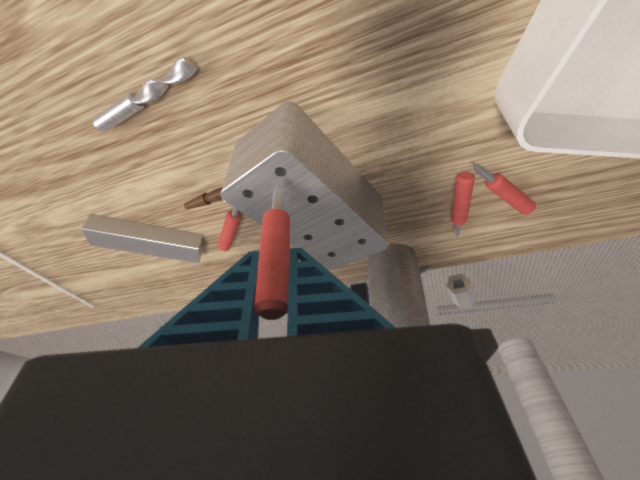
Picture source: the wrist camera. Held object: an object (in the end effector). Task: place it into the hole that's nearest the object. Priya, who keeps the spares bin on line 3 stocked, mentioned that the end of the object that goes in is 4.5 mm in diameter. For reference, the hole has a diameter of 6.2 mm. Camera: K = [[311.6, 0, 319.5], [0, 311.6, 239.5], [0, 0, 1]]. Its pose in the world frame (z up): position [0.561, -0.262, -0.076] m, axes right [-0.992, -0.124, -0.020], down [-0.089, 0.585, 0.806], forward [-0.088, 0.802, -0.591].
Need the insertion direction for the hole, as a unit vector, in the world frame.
[0.00, 0.00, -1.00]
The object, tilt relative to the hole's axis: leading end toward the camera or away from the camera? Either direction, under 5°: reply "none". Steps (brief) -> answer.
If it were straight, the object would be seen about 44° from end-on
It's seen about 36° from end-on
Its tail end leans 44 - 36 = 8° toward the camera, so its leading end points away from the camera
So: Away
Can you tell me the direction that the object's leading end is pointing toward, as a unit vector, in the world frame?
[0.06, 0.14, -0.99]
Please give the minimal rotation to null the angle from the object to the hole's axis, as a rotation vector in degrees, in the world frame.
[-8, 4, 0]
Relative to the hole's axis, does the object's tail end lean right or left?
Right
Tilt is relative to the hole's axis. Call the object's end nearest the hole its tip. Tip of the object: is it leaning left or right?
Left.
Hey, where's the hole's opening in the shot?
(280, 172)
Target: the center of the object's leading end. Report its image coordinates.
(278, 184)
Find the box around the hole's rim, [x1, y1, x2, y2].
[274, 167, 286, 176]
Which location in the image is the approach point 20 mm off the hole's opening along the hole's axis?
(276, 201)
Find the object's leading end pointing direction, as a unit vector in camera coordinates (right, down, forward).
[-0.06, -0.72, 0.69]
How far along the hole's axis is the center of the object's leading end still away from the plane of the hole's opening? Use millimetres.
10.0 mm
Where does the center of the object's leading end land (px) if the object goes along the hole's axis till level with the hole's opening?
(280, 170)
